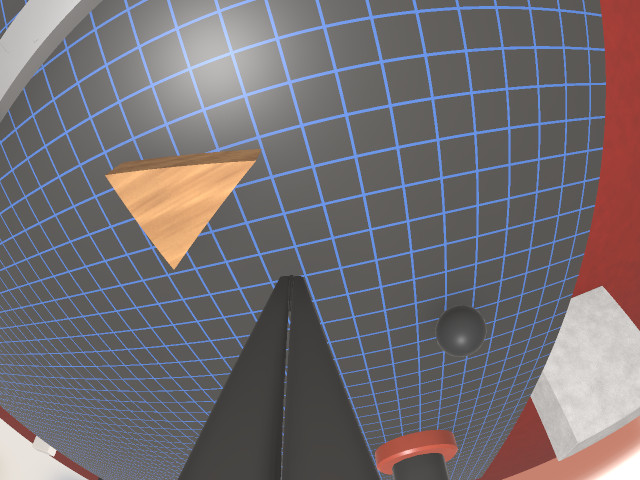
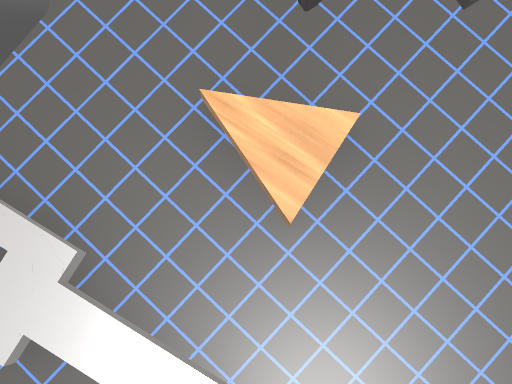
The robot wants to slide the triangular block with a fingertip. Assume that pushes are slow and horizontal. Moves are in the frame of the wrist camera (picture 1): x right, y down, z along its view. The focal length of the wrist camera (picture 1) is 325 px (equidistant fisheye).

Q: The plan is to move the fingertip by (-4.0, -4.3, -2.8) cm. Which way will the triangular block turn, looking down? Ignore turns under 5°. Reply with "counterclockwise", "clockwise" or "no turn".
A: counterclockwise
